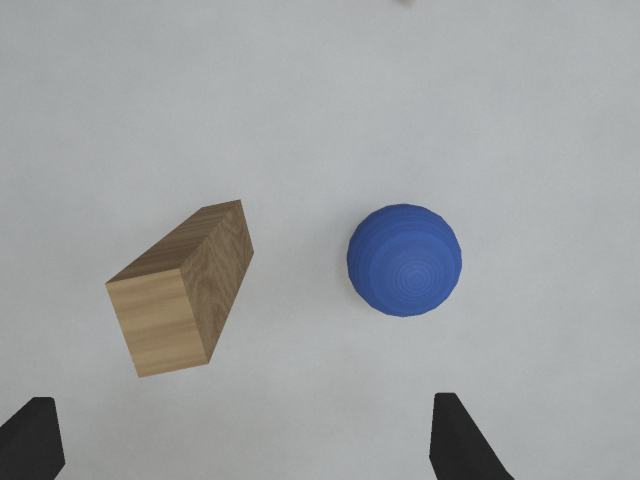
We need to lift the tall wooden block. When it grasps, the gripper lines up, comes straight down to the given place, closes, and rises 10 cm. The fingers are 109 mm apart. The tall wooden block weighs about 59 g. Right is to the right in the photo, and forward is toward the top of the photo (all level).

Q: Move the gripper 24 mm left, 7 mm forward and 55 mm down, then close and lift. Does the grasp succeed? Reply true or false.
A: true

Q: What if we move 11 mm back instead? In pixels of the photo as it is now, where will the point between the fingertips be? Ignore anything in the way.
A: (251, 462)

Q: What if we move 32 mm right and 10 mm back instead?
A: (356, 455)
